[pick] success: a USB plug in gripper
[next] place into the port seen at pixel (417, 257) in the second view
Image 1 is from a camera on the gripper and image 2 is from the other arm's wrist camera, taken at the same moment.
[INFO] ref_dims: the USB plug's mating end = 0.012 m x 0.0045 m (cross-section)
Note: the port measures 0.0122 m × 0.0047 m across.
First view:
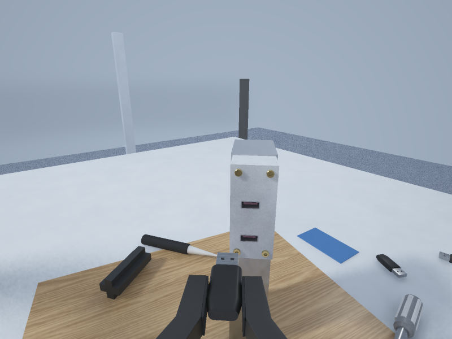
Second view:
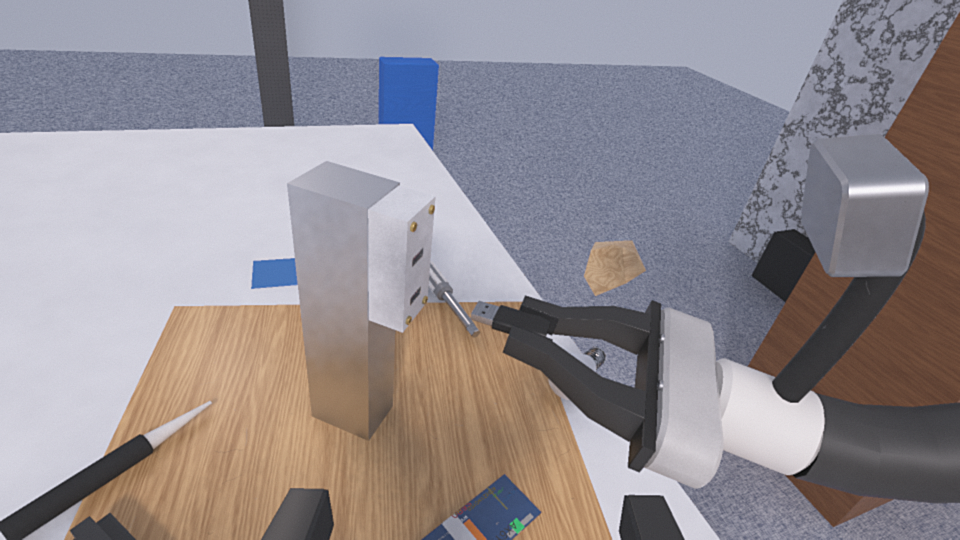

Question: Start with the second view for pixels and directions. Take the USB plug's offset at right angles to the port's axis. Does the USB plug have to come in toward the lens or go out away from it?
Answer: out
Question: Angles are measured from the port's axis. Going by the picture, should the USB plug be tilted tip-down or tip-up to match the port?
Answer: tip-up
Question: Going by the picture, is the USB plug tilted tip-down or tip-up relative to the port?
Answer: tip-down
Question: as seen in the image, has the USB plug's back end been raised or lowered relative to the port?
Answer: it's been raised.
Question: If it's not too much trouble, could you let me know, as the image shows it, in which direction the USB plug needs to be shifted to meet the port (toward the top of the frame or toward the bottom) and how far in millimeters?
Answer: Toward the top of the frame, 17.1 mm
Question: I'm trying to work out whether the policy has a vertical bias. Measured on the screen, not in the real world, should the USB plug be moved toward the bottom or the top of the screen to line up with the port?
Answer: Top
